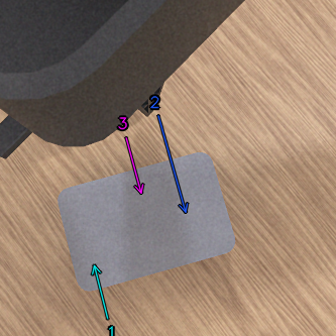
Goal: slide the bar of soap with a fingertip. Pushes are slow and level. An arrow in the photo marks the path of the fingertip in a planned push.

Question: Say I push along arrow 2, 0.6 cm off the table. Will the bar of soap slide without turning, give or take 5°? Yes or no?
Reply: No
